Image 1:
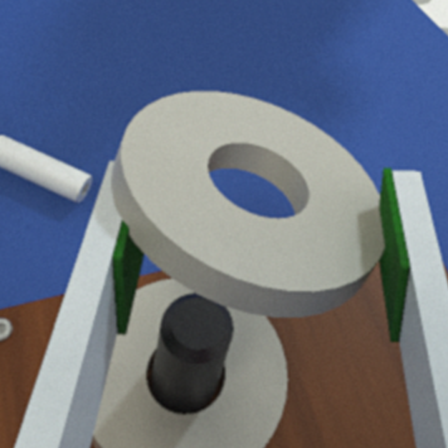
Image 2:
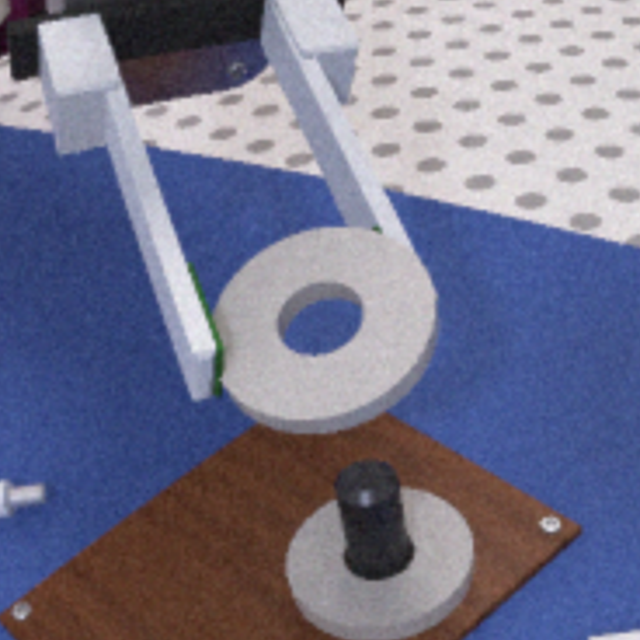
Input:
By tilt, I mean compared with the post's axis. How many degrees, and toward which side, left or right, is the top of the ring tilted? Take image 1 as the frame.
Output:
9 degrees, right
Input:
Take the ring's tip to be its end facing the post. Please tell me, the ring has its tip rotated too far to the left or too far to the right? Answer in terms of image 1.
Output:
Too far to the left.
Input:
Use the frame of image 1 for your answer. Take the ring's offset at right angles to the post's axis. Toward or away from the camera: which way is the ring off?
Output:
Away from the camera
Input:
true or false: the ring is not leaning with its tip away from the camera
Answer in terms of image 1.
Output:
true
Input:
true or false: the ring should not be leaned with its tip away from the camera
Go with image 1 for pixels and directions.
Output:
false
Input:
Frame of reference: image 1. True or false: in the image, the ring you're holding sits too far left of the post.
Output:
False
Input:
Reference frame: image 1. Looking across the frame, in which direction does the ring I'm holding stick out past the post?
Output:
To the right.
